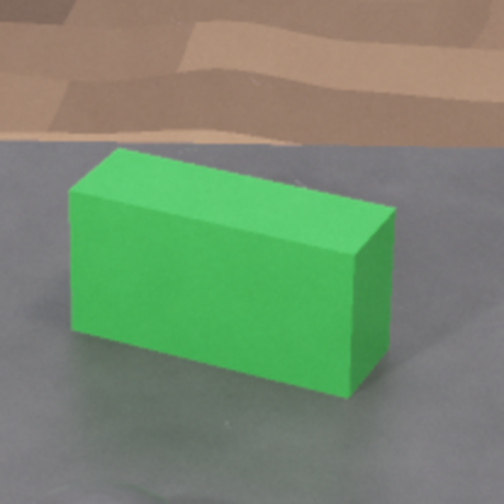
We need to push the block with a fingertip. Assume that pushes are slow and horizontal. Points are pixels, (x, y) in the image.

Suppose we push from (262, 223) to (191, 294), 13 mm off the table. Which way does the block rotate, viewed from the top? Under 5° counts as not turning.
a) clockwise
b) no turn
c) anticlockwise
c
